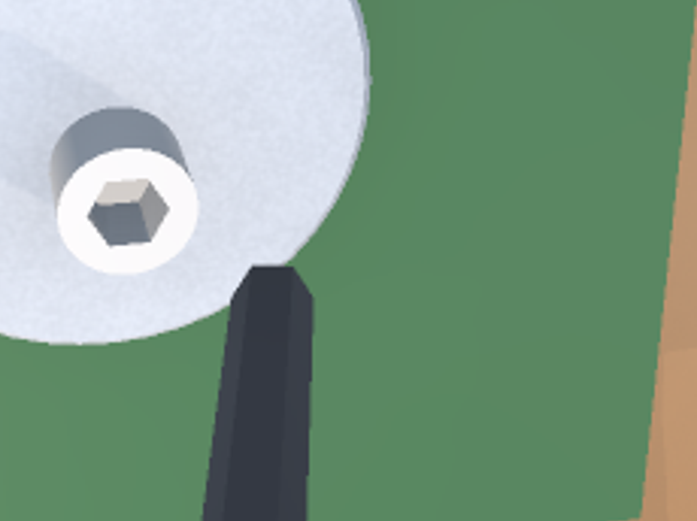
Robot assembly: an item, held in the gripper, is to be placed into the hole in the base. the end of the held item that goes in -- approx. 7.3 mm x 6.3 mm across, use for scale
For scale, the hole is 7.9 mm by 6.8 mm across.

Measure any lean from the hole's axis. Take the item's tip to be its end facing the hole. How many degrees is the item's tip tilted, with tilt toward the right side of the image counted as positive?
13°
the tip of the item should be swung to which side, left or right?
left
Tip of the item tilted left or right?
Right
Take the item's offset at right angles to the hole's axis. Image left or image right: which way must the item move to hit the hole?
Image left
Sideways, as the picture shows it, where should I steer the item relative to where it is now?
Further left
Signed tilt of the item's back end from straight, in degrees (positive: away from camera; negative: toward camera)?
-6°
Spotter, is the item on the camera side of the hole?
No
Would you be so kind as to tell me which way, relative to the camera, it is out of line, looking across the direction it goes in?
Away from the camera
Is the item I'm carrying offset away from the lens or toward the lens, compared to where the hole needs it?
It's offset away from the lens.
